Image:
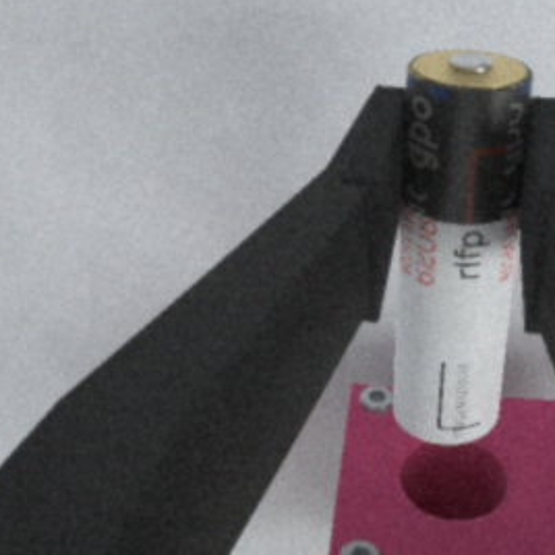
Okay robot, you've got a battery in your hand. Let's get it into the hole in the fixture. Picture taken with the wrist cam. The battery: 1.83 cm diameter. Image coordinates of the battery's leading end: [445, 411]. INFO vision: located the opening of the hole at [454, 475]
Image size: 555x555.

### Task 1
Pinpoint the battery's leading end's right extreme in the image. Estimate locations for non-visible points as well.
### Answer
[497, 417]
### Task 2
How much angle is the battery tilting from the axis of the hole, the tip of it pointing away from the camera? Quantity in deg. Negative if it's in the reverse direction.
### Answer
-7
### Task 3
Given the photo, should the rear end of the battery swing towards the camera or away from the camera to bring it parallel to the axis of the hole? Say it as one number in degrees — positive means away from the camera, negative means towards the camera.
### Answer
-7
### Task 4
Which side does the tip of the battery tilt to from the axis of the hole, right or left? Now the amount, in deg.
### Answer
4 deg right
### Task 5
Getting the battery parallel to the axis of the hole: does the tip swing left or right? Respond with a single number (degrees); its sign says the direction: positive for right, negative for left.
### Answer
-4
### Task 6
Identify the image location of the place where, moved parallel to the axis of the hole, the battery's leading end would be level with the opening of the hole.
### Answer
[435, 468]
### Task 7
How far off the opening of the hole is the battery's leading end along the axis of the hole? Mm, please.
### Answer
17.4 mm
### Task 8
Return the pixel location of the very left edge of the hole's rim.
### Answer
[401, 464]
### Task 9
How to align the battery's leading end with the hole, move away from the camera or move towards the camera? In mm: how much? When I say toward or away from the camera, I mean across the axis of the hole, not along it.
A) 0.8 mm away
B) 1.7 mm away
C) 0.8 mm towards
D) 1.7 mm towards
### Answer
C
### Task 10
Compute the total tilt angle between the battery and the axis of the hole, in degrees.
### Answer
8
